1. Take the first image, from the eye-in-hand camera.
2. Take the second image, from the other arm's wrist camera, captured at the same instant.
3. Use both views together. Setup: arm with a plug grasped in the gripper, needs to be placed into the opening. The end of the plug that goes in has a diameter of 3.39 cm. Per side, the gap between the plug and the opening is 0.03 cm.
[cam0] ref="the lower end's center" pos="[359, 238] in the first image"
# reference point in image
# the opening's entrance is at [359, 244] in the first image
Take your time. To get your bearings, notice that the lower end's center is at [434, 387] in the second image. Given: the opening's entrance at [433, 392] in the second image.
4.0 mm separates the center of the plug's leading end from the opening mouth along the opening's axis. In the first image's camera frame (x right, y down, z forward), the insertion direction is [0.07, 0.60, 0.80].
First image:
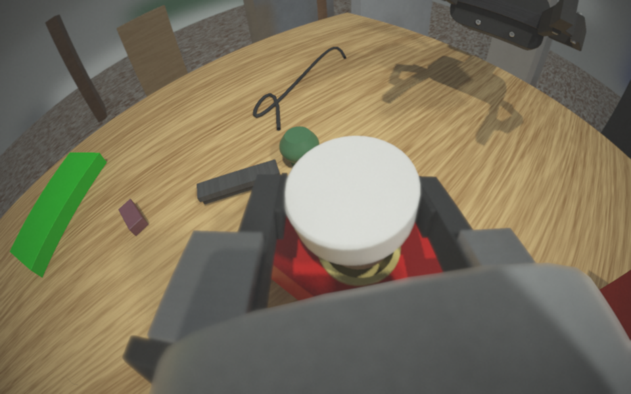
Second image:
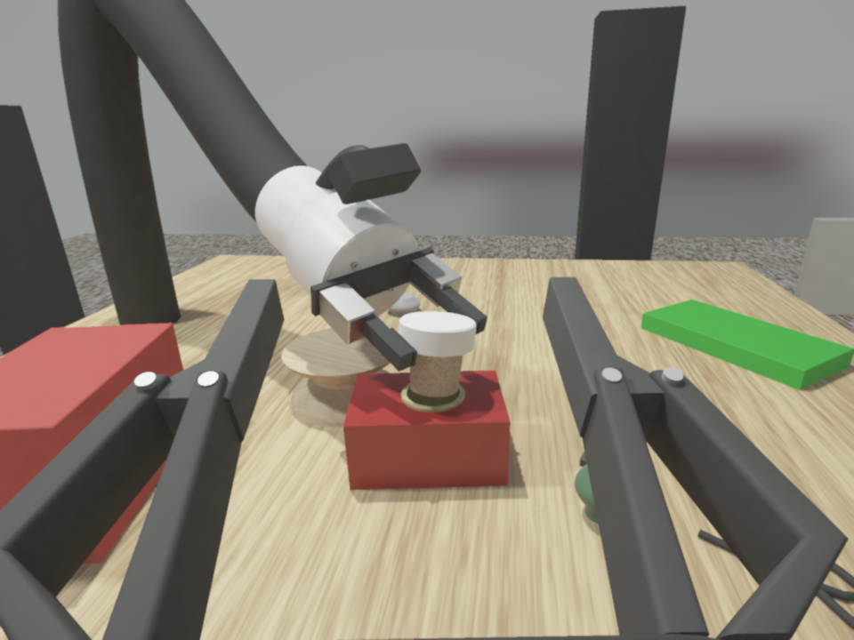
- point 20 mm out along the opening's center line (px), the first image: [362, 223]
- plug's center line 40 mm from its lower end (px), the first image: [351, 190]
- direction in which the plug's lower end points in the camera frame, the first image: [0.21, 0.55, 0.81]
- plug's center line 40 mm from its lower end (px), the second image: [437, 327]
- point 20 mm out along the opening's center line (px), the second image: [432, 364]
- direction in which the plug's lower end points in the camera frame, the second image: [-0.05, 0.96, 0.26]
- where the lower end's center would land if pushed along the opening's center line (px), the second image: [434, 392]
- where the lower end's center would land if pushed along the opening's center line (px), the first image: [359, 242]

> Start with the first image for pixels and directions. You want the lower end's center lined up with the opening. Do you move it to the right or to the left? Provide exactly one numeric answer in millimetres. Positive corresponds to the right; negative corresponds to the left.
0.3

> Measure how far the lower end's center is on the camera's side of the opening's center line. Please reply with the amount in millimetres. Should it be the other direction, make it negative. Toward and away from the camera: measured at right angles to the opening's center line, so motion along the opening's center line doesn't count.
-1.1

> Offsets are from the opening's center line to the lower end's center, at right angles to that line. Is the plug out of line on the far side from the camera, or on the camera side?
On the far side from the camera, 1.1 mm.

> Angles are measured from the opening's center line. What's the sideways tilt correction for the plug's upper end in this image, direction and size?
Right, 7°

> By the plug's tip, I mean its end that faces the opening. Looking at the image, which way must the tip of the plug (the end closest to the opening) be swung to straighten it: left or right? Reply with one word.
left

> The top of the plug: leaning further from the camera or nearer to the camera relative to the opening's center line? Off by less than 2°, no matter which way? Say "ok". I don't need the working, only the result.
nearer

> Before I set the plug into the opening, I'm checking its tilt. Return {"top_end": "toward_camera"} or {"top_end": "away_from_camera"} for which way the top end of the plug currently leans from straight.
{"top_end": "toward_camera"}

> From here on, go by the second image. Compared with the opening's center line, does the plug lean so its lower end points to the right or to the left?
left

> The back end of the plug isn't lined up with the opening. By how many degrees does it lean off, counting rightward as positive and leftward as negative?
+5°
